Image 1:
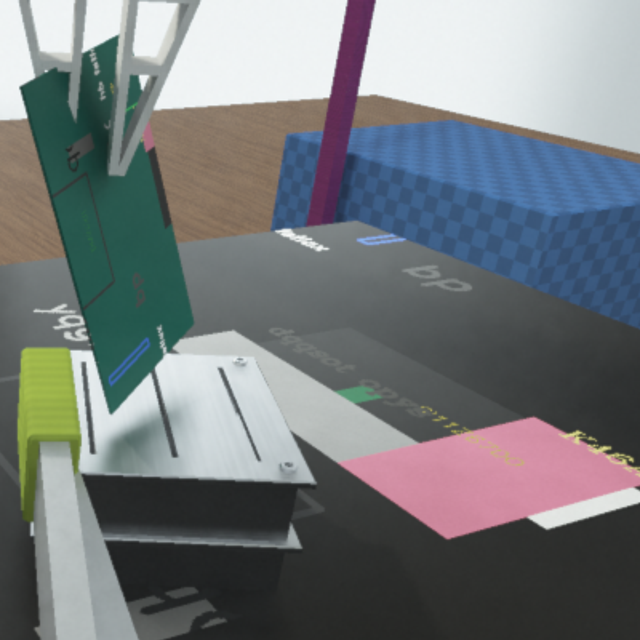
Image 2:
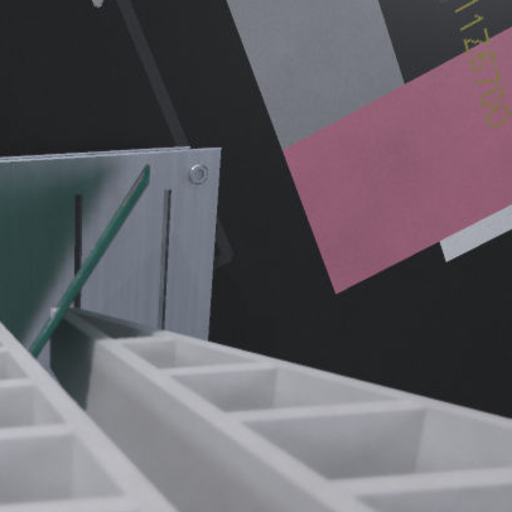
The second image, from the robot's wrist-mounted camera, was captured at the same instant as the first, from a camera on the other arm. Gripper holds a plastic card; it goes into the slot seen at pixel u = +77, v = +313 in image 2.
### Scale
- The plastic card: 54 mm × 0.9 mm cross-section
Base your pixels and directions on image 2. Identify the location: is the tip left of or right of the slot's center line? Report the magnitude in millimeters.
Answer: 2.1 mm left
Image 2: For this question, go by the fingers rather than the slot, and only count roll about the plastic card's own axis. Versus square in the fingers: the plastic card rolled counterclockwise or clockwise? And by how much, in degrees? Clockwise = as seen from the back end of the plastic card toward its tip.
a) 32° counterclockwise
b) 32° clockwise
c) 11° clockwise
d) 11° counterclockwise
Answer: b
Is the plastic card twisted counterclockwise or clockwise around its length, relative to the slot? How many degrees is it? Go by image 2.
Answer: 32° clockwise
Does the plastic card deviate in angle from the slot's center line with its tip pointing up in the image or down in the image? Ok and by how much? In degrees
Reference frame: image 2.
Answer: 1° down
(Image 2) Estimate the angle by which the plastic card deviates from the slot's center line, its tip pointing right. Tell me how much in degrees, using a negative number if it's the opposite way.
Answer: +18
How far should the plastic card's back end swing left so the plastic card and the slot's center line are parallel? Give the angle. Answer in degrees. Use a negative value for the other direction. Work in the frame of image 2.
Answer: -18
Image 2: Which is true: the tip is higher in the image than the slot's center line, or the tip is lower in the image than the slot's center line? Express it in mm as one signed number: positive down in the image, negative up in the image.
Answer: -10.5
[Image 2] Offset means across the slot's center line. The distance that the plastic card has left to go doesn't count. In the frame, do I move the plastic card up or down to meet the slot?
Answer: down
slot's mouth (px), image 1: (162,406)
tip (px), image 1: (155,366)
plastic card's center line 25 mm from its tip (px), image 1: (134,284)
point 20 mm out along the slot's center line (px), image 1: (170,339)
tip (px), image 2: (78,274)
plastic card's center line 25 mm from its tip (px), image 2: (68,293)
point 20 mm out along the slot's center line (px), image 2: (99,333)
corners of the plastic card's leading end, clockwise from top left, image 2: (142,169), (146,171), (21,367), (18,365)
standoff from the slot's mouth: 7.0 mm
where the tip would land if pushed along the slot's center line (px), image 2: (71,269)
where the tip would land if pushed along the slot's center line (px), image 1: (152,389)
